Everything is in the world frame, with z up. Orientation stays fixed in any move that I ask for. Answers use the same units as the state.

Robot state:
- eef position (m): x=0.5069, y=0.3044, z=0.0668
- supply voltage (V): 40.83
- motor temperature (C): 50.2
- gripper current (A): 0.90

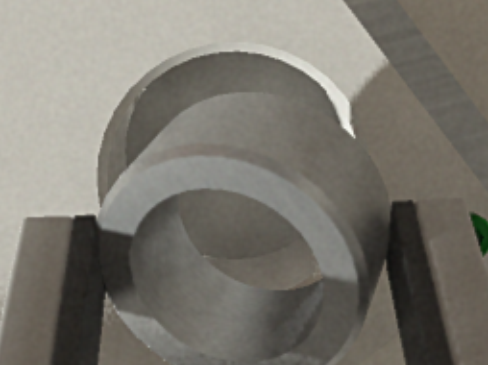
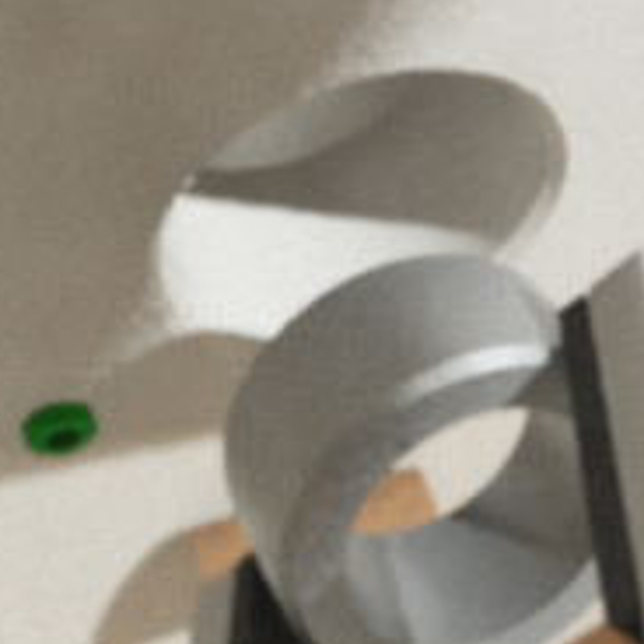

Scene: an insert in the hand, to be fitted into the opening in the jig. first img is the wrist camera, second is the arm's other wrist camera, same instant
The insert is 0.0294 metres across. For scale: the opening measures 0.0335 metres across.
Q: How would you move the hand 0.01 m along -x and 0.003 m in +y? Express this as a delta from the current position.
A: x=-0.0100, y=0.0030, z=0.0000
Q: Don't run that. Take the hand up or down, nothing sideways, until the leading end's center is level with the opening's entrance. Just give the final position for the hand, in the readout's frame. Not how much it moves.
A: x=0.5069, y=0.3044, z=0.0497
